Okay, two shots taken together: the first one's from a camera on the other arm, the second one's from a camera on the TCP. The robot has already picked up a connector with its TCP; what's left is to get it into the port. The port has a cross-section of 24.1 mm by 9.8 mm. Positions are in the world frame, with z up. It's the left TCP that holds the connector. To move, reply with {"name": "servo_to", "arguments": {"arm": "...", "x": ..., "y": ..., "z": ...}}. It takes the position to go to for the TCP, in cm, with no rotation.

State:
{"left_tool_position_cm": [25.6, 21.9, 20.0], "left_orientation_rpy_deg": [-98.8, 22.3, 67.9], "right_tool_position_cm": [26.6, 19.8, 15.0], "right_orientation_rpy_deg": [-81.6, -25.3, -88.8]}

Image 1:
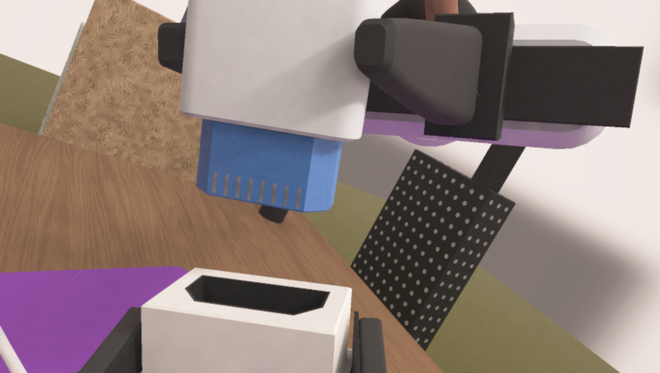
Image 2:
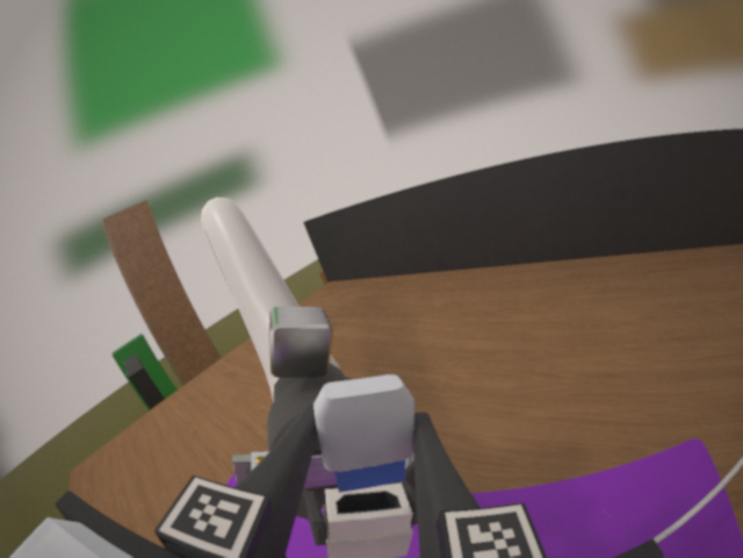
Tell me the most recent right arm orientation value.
[-81.6, -25.3, -88.8]
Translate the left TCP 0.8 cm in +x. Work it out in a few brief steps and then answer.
Now at [25.6, 21.9, 20.0]
Move by [0.8, 0.0, 0.0]
x: 25.6 + 0.8 = 26.4
y: 21.9 + 0.0 = 21.9
z: 20.0 + 0.0 = 20.0
=> {"name": "servo_to", "arguments": {"arm": "left", "x": 26.4, "y": 21.9, "z": 20.0}}
